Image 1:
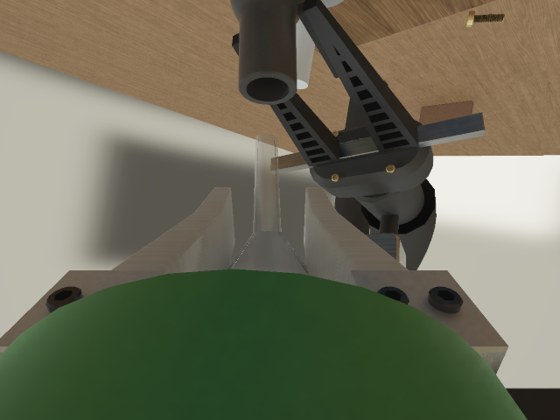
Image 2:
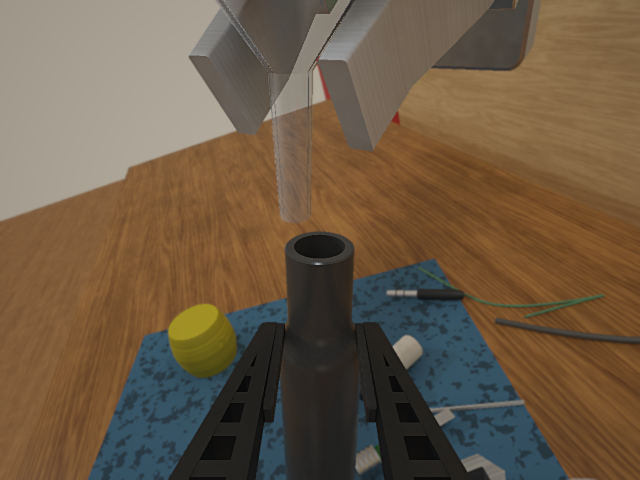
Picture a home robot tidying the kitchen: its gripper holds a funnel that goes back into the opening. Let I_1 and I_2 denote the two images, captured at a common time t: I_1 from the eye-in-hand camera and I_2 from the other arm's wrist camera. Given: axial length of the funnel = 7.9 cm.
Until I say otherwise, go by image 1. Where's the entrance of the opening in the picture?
(267, 90)
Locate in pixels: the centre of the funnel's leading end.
(266, 138)
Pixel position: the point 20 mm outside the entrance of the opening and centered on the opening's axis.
(267, 149)
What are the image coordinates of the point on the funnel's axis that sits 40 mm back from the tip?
(267, 256)
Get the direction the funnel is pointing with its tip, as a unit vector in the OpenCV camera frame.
[-0.01, -0.99, 0.15]
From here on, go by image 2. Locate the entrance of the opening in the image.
(319, 246)
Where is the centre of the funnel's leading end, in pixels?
(295, 216)
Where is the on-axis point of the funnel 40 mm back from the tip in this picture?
(288, 28)
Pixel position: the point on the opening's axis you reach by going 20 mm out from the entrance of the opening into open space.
(319, 174)
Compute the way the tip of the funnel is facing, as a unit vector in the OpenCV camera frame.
[0.01, 0.88, 0.47]
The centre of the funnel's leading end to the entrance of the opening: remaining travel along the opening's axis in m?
0.0121 m
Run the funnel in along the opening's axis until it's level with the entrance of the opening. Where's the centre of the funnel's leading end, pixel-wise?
(297, 260)
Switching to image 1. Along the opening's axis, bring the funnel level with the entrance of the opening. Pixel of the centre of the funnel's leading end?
(266, 105)
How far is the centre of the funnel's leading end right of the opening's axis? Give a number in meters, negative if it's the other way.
-0.0005
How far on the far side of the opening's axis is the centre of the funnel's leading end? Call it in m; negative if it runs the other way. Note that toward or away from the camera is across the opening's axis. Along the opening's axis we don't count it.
0.0095
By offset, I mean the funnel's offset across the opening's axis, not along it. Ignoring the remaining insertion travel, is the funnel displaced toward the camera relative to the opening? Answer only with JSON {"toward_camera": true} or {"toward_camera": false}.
{"toward_camera": false}
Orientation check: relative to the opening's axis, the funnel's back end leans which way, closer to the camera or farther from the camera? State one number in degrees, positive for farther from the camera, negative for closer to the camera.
1
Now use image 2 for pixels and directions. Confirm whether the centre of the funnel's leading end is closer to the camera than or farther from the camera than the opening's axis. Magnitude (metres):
Closer, 0.0076 m
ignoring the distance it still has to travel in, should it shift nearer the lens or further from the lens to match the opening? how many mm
further from the lens, 7.6 mm
